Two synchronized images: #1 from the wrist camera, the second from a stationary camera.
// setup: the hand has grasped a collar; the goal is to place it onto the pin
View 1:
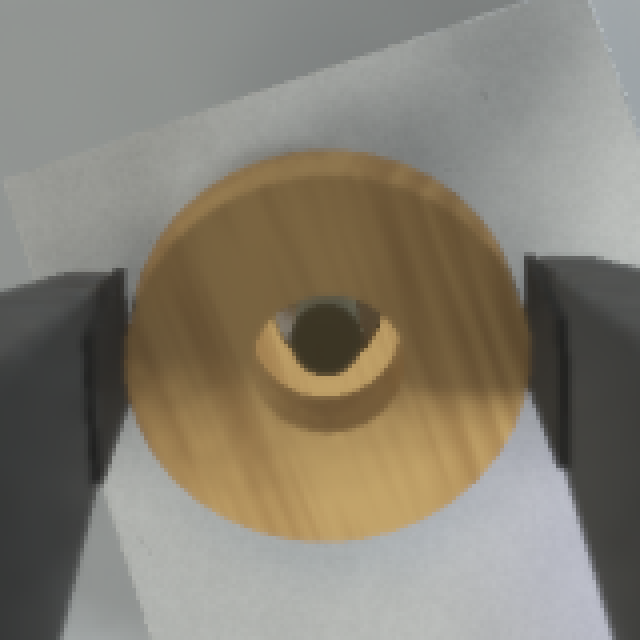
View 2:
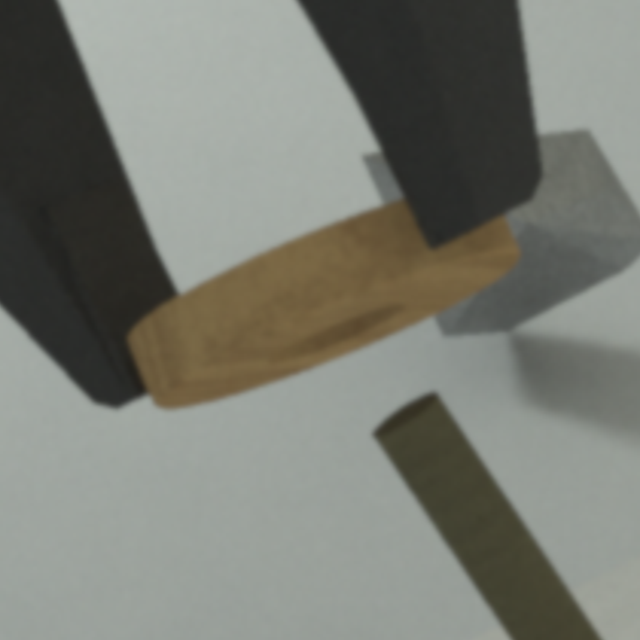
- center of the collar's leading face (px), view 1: (326,331)
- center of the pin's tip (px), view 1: (326,339)
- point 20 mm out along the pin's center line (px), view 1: (325,363)
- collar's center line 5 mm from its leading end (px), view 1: (327,358)
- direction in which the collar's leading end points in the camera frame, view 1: [-0.03, -0.28, 0.96]
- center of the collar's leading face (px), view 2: (336,334)
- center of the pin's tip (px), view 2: (405,414)
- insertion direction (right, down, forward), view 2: [0.58, 0.80, 0.18]
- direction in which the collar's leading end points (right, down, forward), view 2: [0.36, 0.93, -0.09]
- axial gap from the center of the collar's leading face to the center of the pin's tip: 9.5 mm
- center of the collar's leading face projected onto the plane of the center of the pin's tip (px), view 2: (396,423)
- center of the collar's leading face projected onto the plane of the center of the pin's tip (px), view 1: (326,321)
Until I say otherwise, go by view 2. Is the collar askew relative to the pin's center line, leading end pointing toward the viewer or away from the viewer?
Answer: toward
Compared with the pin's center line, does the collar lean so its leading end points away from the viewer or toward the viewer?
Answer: toward
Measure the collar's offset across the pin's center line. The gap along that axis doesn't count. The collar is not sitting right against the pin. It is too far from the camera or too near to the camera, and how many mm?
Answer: Too near to the camera, by 1.3 mm.
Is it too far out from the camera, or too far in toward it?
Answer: Too far in toward the camera, 1.3 mm.
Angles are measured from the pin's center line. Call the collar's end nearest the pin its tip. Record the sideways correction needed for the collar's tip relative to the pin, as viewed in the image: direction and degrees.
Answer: Right, 12°
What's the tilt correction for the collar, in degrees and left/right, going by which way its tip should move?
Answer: 12° right
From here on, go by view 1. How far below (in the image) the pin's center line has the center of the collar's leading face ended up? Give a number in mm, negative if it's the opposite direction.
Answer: -1.6
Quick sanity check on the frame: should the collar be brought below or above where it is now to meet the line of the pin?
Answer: Below
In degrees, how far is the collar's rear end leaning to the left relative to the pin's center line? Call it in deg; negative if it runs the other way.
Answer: -2
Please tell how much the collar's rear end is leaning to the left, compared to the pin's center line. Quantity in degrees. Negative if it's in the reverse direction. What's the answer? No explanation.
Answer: -2
